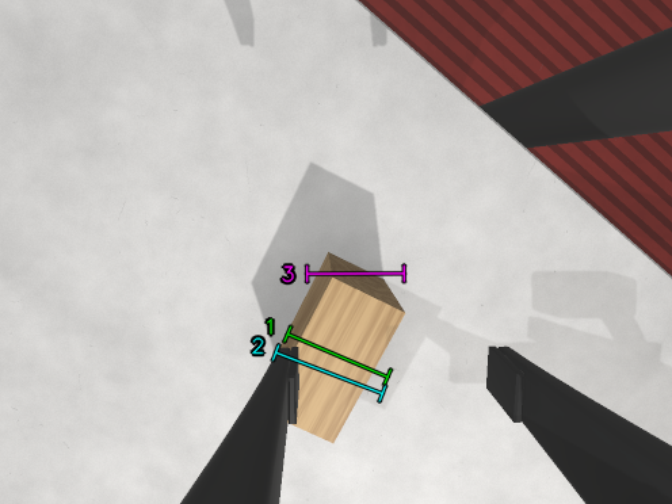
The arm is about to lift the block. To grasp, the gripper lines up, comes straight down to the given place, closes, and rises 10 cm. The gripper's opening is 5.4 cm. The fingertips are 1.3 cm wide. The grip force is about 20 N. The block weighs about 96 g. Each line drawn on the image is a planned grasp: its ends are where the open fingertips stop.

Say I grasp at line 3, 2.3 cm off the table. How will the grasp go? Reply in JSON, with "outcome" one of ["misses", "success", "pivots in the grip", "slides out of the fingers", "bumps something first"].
{"outcome": "slides out of the fingers"}
